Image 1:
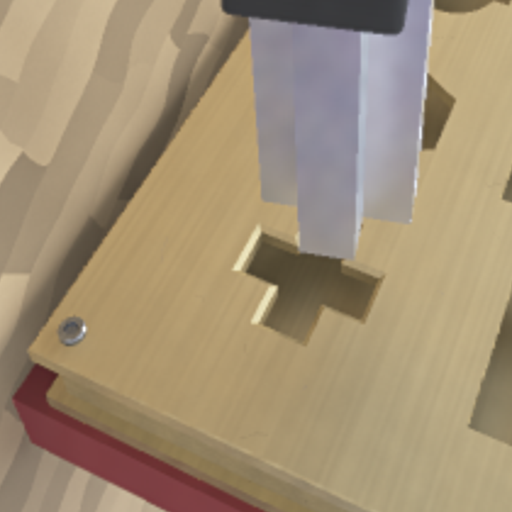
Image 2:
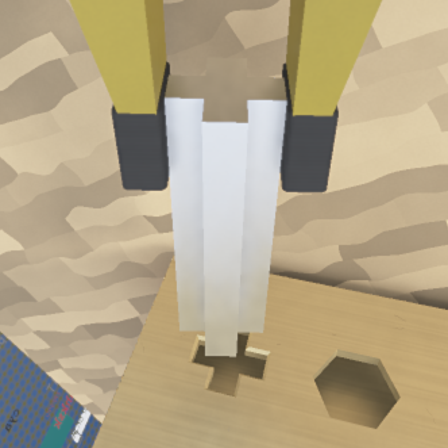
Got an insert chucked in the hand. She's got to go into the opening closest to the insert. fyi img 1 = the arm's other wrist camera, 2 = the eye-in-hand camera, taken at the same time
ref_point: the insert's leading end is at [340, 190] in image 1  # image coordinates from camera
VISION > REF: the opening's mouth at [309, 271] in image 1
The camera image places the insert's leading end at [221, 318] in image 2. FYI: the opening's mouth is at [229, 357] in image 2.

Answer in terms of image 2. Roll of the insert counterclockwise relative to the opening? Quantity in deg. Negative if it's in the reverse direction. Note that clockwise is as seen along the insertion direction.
13.4

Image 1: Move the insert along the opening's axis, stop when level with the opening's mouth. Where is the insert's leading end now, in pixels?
[339, 290]

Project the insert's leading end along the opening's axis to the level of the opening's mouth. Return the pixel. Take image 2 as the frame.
[221, 374]

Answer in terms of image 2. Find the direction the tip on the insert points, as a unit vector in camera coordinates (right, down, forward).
[-0.01, 0.77, 0.64]

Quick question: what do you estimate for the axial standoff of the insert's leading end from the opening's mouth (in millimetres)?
30.5 mm

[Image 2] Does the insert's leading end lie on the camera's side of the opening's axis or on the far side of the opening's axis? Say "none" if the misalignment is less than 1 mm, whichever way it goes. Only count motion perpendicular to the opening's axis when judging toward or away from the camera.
Camera's side

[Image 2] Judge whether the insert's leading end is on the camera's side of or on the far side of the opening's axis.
Camera's side

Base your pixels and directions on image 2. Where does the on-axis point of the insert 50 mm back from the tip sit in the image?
[224, 193]

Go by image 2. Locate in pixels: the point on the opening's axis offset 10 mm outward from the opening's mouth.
[230, 340]

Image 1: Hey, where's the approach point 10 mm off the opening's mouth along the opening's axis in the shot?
[308, 241]

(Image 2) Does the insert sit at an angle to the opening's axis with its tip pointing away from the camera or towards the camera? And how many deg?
Away, 0.2°

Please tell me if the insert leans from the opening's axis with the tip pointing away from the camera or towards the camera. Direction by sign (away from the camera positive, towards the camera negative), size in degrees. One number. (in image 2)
0.2

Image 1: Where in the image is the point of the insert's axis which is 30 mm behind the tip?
[342, 64]

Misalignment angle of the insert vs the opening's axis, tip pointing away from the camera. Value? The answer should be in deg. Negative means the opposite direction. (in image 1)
-0.5

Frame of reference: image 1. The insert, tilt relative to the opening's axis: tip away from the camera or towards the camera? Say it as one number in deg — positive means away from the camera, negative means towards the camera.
-0.5
